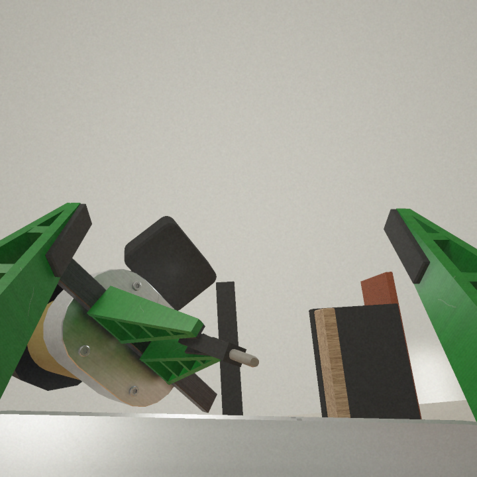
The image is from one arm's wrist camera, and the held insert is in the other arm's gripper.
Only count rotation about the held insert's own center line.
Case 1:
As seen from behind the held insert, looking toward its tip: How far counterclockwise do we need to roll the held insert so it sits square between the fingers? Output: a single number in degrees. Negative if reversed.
19.9

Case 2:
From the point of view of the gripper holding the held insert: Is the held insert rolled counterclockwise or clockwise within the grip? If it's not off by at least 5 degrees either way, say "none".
clockwise
